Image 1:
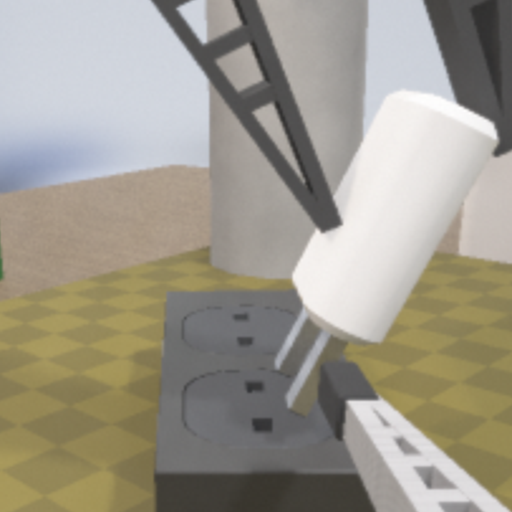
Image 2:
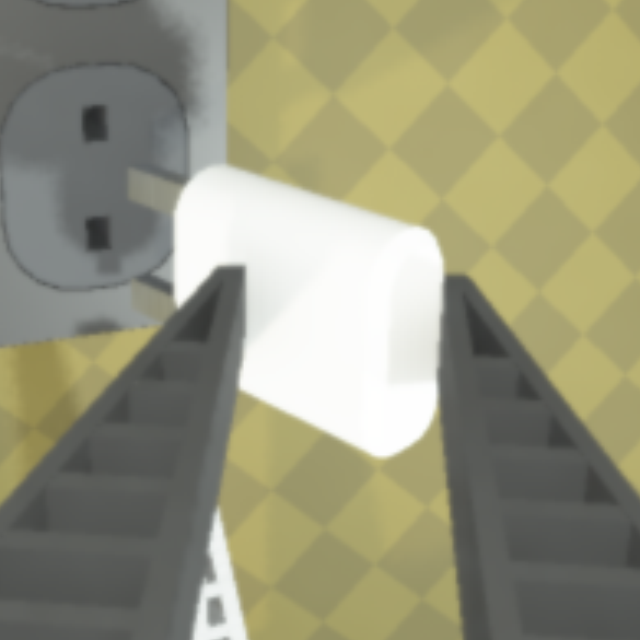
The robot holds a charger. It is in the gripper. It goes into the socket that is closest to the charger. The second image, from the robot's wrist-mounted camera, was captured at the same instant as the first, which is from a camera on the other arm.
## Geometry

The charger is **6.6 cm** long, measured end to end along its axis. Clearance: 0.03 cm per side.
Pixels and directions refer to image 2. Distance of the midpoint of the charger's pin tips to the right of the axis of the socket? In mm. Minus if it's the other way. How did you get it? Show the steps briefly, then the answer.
Tip at [136, 235], socket at [96, 179]
Gap along the axis ≈ 7.8 mm
Pushed straight in, it lands at [126, 221]
Its miss has a component of 28.3 px right
Scale that way ≈ 5.19 px/mm
Offset = 28.3 / 5.19 = 5.5 mm
Answer: +5.5
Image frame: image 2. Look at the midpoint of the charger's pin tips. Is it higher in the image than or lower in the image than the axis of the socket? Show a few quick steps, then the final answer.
Tip at [136, 235], socket at [96, 179]
Gap along the axis ≈ 7.8 mm
Pushed straight in, it lands at [126, 221]
Its miss has a component of 44.8 px toward the bottom of the picture
Scale that way ≈ 4.92 px/mm
Offset = 44.8 / 4.92 = 9.1 mm
Answer: Lower
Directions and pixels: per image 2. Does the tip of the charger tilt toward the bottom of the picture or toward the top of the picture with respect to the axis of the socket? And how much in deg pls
Down, 1 deg
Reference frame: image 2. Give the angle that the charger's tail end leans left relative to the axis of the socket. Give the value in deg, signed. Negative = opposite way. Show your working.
Tip at [136, 235]
50 mm back along its center line: [336, 317]
If it were straight, that would be at [215, 355]
The difference has a component of 133.7 px right
At about 6.12 px/mm, that's 133.7 / 6.12 = 21.8 mm
Its tail end leans asin(21.8 / 50) = 26° that way, so its tip points left
Answer: -26
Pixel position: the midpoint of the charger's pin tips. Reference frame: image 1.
[288, 389]
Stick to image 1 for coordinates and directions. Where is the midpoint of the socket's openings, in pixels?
[259, 404]
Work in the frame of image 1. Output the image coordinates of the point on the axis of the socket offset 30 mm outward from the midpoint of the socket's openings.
[261, 281]
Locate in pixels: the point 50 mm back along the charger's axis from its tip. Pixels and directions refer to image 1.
[404, 180]
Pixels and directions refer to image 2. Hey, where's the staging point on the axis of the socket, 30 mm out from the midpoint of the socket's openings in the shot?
[134, 237]
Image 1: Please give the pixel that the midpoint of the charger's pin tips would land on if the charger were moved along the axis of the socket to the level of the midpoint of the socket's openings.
[287, 420]
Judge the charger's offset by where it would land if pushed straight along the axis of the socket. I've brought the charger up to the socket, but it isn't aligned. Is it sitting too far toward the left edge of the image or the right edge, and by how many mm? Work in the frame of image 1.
The right edge, 6.5 mm
